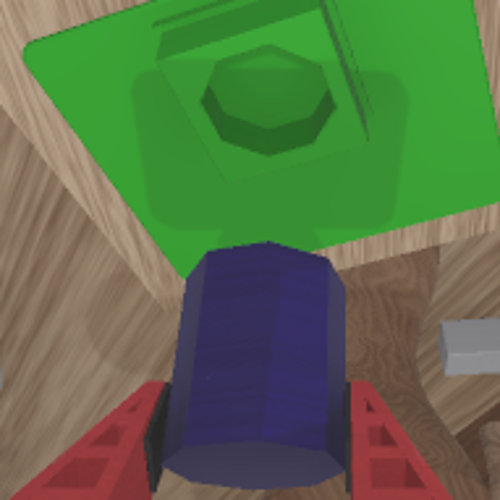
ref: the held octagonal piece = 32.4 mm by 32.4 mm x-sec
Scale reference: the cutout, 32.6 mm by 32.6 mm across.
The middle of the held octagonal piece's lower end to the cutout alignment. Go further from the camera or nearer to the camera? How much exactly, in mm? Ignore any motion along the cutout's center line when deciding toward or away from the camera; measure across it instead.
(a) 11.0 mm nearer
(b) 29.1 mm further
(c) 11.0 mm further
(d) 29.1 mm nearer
a
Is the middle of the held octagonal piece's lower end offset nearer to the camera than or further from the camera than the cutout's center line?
Further
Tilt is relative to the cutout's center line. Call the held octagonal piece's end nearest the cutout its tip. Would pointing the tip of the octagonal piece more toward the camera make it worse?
Yes
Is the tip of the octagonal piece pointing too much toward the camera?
Yes
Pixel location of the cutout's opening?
(268, 105)
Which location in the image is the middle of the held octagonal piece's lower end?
(266, 283)
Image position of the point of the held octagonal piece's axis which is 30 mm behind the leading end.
(257, 417)
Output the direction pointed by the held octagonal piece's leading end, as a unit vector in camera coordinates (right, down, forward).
[0.00, -0.83, 0.56]
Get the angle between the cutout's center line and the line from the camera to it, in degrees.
35 degrees
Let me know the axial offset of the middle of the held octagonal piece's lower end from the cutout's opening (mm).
51.7 mm
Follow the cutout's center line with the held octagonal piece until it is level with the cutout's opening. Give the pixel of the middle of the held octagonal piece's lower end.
(268, 139)
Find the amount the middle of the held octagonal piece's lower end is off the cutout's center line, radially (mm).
11.0 mm
